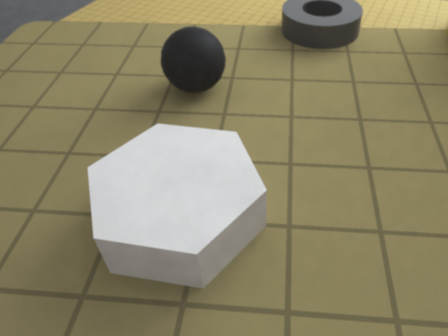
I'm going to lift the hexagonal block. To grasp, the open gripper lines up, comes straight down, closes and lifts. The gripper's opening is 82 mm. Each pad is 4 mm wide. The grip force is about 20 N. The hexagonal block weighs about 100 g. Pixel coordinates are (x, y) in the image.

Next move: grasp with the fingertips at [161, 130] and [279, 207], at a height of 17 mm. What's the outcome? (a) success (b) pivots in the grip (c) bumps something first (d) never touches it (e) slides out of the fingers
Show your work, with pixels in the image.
Way in: clear.
The fingers overlap it by 9 mm from their tips.
They meet a corner or a slope.
That's too steep for friction to hold.
Answer: e
